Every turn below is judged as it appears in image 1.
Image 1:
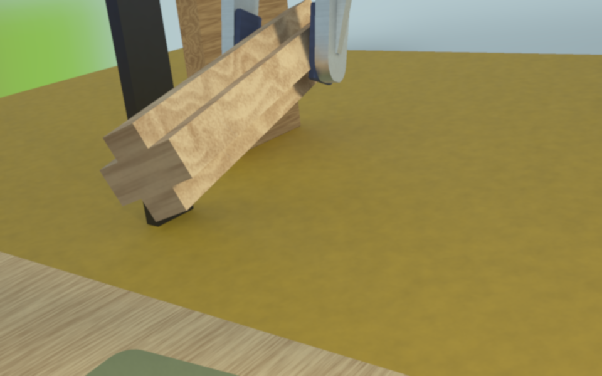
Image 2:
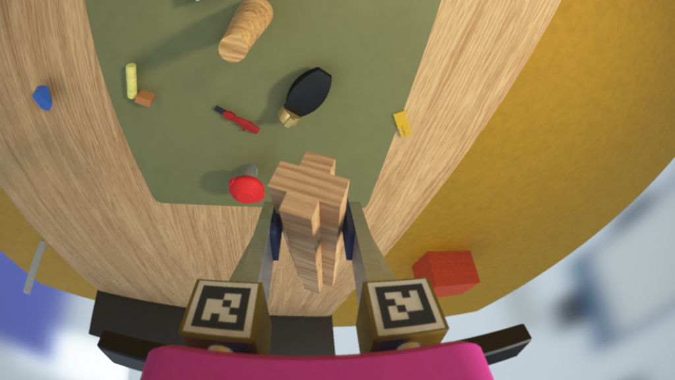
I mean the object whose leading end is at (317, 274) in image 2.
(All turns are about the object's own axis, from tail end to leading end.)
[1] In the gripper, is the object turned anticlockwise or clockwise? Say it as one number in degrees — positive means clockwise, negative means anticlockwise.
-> -19
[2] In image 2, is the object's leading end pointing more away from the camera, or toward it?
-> away
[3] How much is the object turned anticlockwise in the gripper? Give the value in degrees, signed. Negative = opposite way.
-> +19
